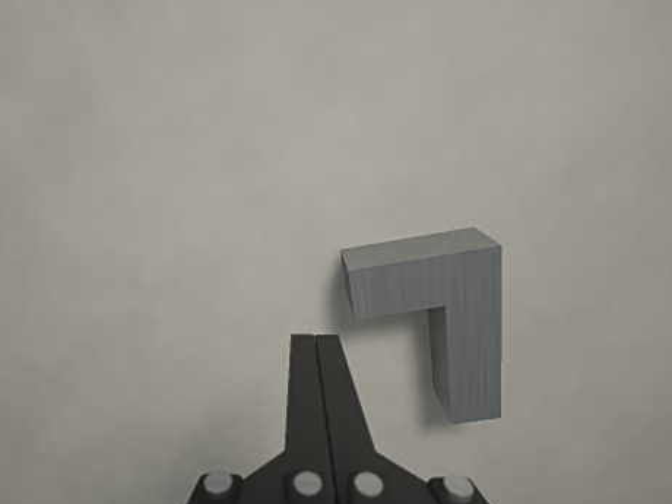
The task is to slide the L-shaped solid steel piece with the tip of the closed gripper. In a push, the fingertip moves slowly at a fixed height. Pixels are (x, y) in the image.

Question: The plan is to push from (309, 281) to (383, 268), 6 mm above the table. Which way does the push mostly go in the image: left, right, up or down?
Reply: right

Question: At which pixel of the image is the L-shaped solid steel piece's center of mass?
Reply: (441, 312)

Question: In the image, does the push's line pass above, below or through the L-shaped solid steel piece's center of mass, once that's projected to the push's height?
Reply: Above it

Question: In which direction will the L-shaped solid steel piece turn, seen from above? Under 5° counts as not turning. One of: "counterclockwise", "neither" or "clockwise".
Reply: clockwise
